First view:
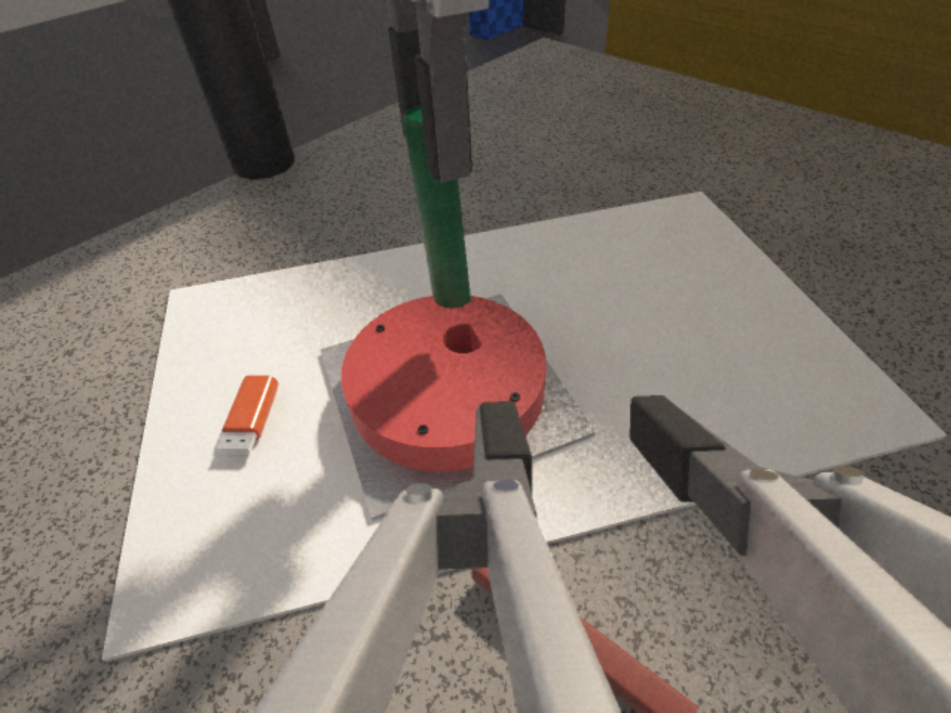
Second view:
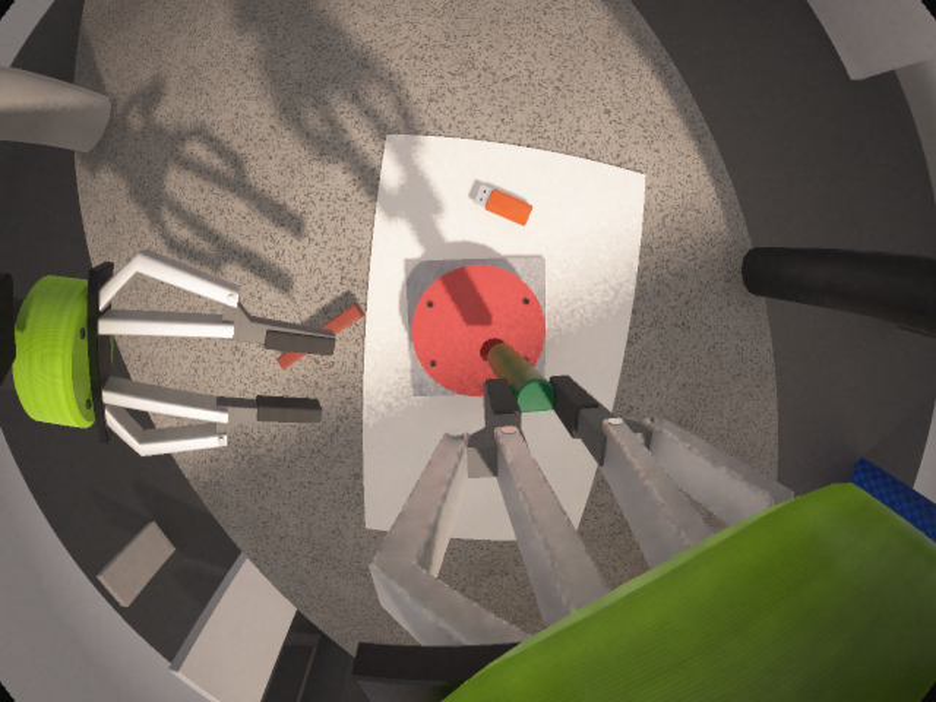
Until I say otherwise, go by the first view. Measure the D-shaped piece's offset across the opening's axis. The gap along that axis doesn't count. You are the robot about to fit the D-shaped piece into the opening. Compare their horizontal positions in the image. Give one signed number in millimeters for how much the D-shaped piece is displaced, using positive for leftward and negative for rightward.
+2.7 mm
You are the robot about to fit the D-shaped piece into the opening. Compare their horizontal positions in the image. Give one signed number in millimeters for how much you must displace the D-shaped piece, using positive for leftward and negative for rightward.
-2.7 mm
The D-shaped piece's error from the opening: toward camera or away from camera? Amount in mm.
Away from camera, 1.6 mm.
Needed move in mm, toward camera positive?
1.6 mm
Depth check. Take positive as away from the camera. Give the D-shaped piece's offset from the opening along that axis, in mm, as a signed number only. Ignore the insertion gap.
+1.6
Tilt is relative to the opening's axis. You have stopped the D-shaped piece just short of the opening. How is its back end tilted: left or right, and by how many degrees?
Left, 2°
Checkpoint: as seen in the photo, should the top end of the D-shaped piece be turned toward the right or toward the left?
right
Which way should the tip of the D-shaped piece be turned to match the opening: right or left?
Left
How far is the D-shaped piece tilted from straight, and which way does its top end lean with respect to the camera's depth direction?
3 degrees, top end away from the camera
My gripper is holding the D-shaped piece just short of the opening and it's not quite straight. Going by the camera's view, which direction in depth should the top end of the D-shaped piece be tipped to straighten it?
Toward the camera
